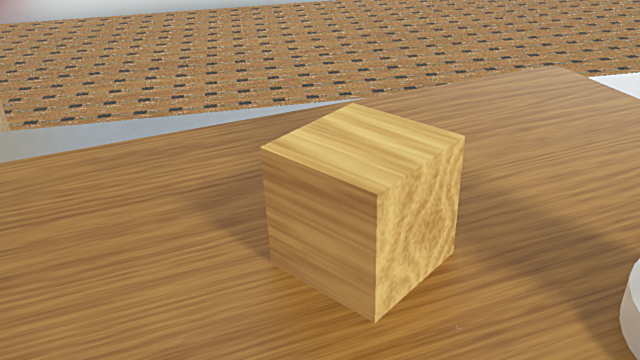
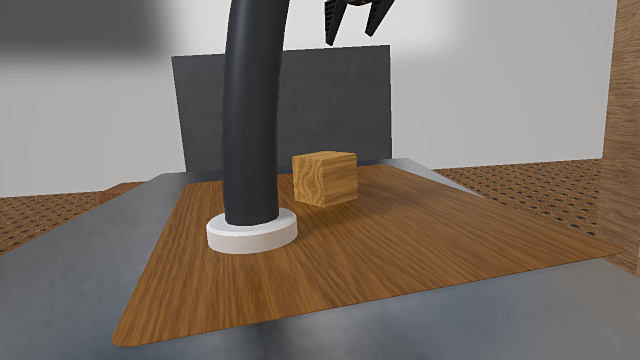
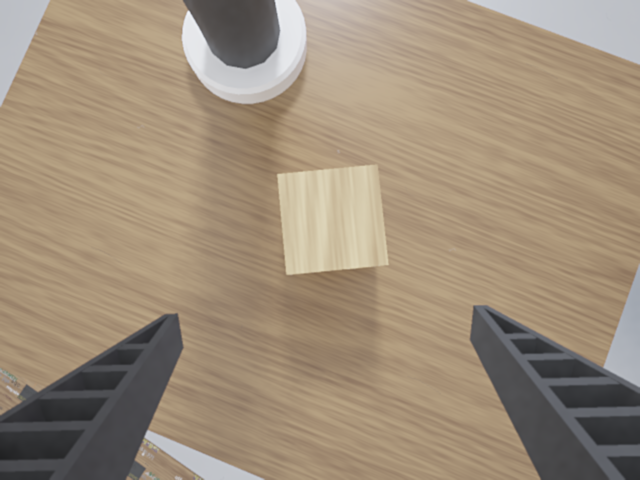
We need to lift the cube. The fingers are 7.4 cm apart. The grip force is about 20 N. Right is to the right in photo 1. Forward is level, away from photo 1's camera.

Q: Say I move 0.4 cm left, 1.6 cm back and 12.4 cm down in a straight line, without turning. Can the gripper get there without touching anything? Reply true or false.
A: true
